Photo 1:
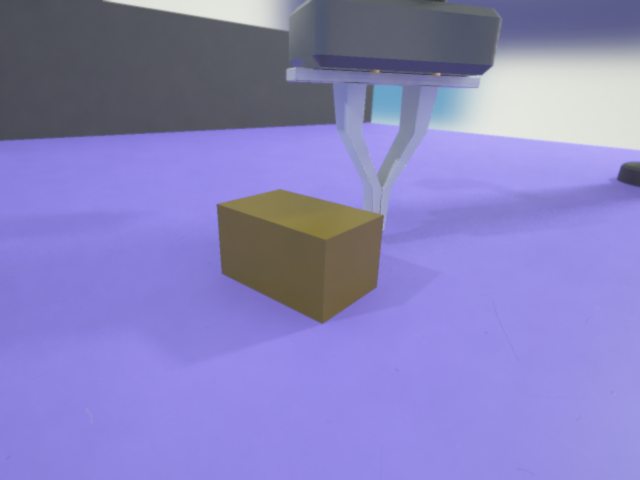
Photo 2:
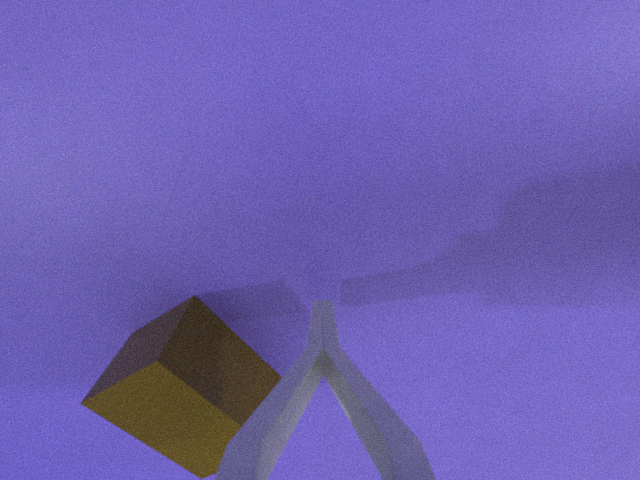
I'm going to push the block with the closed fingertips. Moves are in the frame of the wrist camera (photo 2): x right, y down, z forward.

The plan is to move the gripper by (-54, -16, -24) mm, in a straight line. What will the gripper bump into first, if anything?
Nothing
